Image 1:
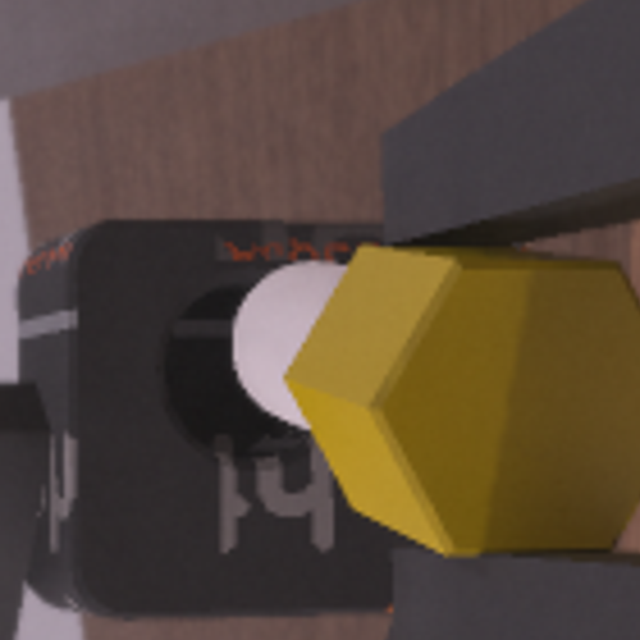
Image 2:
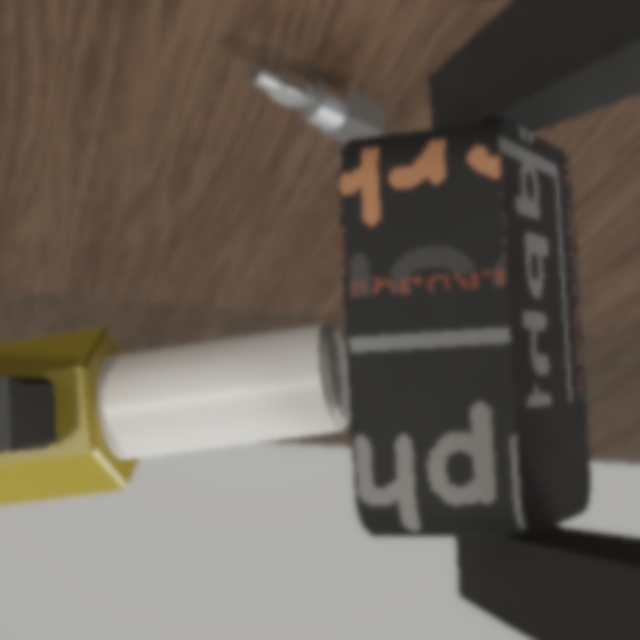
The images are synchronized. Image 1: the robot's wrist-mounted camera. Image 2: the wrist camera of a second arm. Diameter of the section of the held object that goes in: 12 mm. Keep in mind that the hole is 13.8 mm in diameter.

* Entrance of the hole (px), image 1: (253, 369)
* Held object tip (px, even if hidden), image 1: (308, 341)
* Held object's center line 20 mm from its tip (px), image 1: (394, 367)
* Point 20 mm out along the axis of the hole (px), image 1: (353, 356)
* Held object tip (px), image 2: (341, 375)
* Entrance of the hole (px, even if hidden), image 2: (410, 382)
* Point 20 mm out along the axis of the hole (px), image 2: (240, 391)
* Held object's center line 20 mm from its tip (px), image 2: (171, 399)
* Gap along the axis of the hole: 8 mm
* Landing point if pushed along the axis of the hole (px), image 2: (415, 371)
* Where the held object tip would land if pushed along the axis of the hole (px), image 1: (268, 348)
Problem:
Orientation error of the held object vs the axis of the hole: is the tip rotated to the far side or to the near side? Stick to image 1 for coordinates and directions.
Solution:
Far side
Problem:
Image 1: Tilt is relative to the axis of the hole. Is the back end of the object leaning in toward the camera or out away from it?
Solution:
toward
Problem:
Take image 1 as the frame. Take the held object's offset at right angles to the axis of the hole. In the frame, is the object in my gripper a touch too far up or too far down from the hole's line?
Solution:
up
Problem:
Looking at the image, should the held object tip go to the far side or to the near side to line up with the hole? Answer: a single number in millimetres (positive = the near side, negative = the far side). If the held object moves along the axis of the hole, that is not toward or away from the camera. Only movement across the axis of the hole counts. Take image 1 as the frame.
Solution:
+1
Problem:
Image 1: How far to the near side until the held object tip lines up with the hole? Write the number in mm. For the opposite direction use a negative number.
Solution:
+1
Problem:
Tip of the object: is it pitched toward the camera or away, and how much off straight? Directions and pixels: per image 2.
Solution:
Away, 8°
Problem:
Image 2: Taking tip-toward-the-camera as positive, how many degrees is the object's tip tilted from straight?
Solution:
-8 degrees
